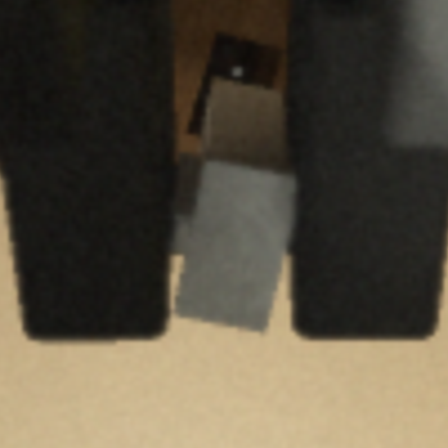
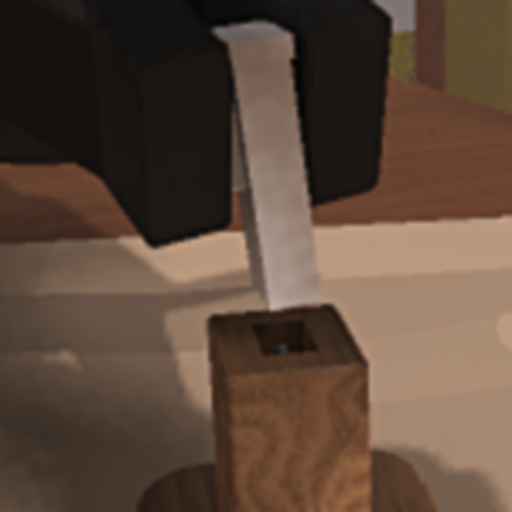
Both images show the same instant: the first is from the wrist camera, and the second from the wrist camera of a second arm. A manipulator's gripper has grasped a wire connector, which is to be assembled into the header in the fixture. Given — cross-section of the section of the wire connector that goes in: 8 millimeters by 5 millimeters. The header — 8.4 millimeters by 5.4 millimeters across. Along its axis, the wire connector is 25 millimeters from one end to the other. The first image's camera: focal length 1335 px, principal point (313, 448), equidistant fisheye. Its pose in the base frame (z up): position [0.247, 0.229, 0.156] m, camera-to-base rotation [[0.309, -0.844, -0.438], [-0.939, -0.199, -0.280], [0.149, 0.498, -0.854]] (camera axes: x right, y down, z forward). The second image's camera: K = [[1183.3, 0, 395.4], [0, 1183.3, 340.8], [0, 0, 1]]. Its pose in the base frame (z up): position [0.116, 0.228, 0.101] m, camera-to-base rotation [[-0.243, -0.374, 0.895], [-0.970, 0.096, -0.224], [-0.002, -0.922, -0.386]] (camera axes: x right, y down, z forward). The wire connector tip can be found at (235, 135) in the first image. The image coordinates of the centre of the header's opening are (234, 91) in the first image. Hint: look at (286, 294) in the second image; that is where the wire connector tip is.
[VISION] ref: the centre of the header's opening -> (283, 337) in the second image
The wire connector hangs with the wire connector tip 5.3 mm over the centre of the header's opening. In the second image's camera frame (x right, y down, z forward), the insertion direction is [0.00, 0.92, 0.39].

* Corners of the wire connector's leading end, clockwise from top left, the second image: (252, 286), (301, 276), (322, 302), (270, 313)
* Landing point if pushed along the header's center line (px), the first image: (228, 116)

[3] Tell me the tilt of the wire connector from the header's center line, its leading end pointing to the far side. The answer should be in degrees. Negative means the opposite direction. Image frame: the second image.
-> 0.7
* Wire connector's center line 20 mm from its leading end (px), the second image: (256, 87)
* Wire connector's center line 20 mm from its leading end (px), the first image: (236, 220)
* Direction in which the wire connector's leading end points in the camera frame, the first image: [-0.06, -0.47, 0.88]
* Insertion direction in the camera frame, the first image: [-0.15, -0.50, 0.85]
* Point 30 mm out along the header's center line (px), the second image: (271, 29)

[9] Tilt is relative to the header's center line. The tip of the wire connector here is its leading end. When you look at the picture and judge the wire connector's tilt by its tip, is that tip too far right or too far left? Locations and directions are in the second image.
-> The tip is too far right.

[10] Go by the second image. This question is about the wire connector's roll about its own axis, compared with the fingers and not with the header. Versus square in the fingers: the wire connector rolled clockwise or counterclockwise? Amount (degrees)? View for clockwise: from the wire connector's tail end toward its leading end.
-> Clockwise, 12.0°
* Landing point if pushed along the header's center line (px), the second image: (288, 344)
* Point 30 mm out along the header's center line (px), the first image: (285, 226)

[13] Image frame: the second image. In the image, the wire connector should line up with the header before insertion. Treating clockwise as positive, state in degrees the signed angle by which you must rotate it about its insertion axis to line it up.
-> +4.6°

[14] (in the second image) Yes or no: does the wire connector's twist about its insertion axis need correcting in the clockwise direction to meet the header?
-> Yes

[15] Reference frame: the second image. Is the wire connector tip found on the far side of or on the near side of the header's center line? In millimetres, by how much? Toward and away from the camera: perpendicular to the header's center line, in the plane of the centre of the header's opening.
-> Near side, 2.0 mm

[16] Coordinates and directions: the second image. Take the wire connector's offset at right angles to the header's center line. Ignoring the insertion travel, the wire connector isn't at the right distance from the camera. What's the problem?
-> It's too close to the camera.

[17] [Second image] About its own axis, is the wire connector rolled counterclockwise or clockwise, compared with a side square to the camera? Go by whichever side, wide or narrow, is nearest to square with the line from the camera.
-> Counterclockwise

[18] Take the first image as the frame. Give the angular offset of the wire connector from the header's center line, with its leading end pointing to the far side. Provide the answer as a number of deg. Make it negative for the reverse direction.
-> 3.4

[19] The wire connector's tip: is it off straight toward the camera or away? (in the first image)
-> Away, by 3.4°.
